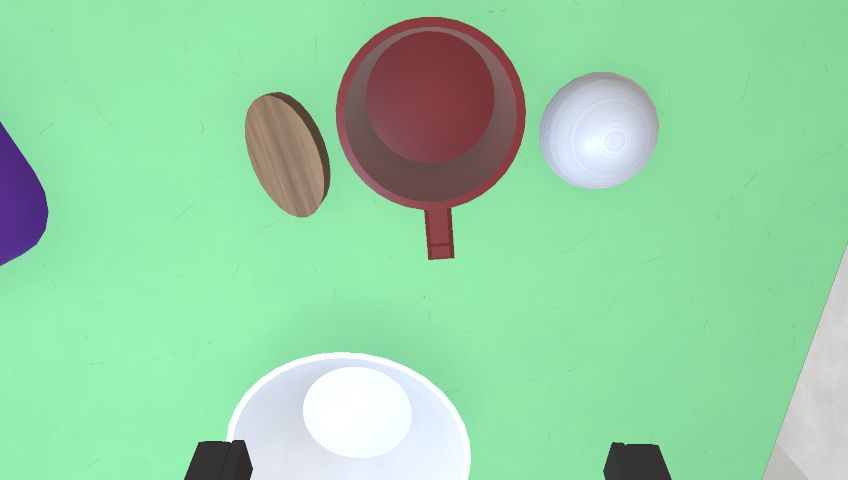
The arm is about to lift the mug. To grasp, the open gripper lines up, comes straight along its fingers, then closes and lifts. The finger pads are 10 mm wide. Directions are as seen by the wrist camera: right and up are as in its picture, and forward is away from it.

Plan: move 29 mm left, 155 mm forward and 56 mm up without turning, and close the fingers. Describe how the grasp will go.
A finger hits the mug on the way in.
